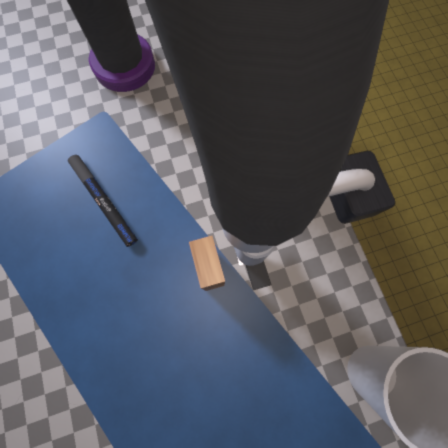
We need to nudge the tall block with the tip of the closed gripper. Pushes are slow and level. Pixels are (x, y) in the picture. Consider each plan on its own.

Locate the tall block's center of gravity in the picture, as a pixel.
[208, 266]

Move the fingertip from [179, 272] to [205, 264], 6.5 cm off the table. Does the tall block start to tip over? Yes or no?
Yes

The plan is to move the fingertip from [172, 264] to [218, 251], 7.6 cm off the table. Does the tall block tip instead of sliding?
Yes
